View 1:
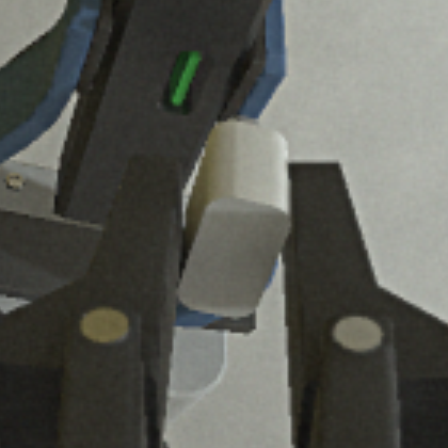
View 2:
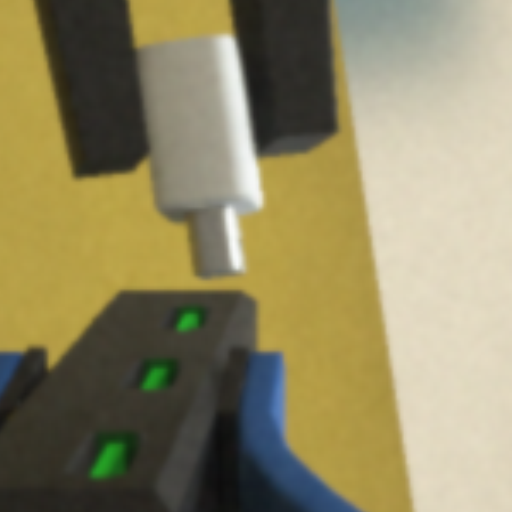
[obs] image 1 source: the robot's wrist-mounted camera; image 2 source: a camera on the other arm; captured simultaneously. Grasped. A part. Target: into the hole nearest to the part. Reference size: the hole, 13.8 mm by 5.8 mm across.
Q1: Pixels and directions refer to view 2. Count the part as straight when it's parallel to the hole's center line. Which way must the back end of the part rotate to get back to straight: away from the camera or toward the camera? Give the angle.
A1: Toward the camera, 13.5°

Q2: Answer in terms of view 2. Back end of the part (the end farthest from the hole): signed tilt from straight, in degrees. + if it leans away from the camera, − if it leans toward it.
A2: 13.5°

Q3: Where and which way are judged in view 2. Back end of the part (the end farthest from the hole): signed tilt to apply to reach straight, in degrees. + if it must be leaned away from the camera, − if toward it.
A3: -13.5°

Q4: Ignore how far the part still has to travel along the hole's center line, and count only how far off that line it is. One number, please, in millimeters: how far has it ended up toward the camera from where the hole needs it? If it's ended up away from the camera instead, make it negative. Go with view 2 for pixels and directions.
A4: +2 mm

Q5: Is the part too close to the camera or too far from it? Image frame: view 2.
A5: Too close

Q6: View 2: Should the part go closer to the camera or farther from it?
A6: Farther

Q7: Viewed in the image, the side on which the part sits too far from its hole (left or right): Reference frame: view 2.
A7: Right

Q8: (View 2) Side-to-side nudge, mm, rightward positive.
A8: -8 mm

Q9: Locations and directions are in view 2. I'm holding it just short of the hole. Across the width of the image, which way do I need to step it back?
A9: To the left.

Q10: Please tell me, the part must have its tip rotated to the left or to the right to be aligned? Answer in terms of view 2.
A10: To the left.

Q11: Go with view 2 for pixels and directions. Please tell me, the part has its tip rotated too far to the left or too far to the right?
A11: Too far to the right.
